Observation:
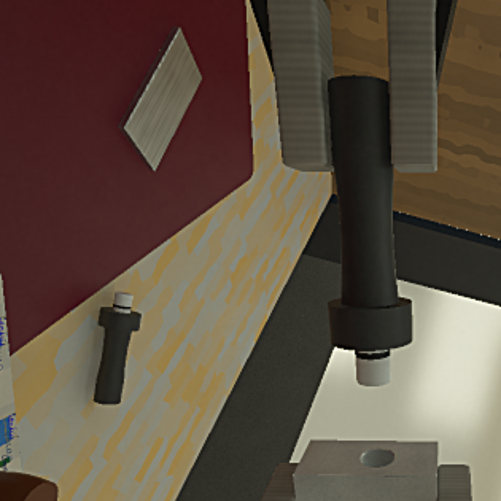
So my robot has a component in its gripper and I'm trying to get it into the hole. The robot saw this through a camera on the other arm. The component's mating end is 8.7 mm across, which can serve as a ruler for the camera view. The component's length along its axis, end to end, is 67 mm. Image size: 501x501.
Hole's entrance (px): [377, 457]
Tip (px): [374, 381]
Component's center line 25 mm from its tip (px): [369, 282]
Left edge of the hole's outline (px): [361, 458]
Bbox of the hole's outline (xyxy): [361, 448, 394, 466]
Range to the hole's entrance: 13.2 cm
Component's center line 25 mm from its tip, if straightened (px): [369, 284]
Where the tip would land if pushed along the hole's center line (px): [377, 457]
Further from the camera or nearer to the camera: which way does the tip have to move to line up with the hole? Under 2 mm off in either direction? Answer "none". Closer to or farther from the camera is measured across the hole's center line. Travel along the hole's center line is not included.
none
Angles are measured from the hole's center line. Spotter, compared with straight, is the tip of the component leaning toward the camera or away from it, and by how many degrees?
Toward the camera, 5°
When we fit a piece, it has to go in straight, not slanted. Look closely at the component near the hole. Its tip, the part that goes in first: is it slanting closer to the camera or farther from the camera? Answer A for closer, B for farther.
A
